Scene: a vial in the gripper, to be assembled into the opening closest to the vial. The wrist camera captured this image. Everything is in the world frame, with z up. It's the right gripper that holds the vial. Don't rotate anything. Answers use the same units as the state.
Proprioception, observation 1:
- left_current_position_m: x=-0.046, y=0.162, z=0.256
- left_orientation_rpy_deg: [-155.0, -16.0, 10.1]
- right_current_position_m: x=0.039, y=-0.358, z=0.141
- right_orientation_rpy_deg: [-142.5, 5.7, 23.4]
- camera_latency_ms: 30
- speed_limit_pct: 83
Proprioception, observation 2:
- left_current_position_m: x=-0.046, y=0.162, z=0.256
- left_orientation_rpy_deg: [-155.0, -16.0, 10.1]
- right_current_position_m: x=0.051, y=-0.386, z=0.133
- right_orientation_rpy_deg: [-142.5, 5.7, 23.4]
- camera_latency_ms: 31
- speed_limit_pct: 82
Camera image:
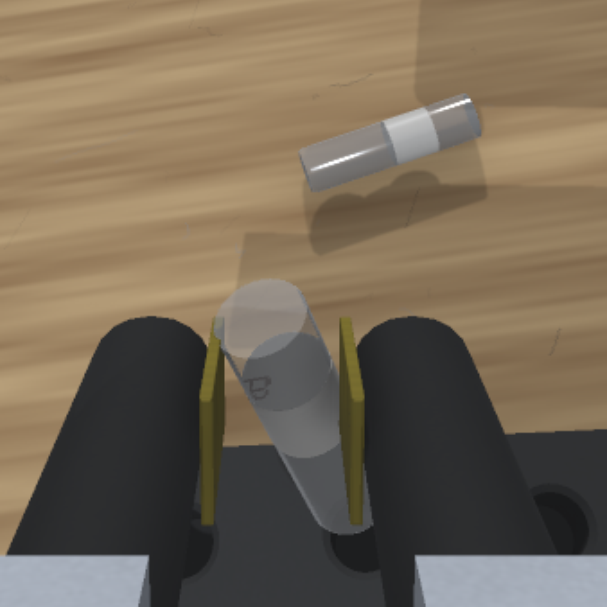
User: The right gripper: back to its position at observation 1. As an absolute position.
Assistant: x=0.039, y=-0.358, z=0.141
